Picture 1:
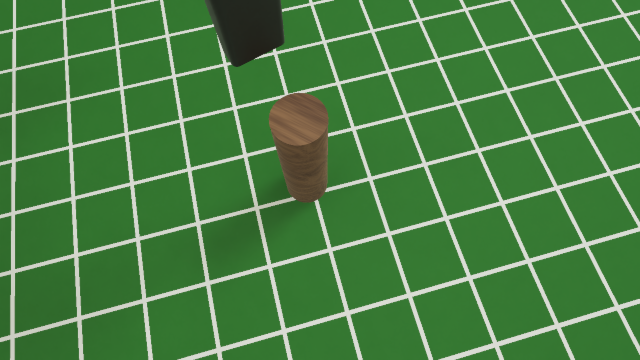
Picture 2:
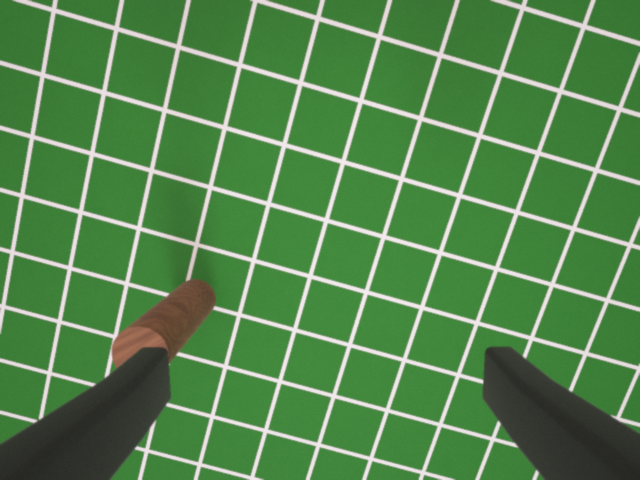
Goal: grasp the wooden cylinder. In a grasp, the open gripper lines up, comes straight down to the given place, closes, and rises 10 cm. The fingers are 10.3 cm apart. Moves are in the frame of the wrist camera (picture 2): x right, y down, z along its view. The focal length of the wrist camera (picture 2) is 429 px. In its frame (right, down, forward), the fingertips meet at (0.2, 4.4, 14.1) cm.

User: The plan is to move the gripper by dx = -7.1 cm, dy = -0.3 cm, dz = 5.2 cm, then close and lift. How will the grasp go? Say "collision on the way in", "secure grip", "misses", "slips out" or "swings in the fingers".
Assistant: secure grip

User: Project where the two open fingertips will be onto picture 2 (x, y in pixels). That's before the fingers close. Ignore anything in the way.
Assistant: (53, 332) and (281, 332)

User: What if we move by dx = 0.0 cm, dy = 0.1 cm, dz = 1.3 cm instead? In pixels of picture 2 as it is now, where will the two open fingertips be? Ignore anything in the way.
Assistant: (182, 364) and (469, 364)

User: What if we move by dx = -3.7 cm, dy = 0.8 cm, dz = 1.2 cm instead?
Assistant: (77, 387) and (365, 386)

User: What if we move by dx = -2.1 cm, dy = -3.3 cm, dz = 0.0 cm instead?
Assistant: (106, 275) and (420, 274)

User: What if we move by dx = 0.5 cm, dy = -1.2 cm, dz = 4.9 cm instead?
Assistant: (220, 313) and (453, 312)

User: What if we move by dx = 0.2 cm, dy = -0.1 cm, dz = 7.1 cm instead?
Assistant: (224, 327) and (433, 327)

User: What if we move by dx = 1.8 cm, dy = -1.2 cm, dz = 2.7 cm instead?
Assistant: (240, 322) and (503, 321)

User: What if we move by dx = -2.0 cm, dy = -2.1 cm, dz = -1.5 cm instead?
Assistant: (83, 319) and (433, 319)

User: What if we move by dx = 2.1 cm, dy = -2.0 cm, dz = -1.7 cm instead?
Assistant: (220, 323) and (579, 323)
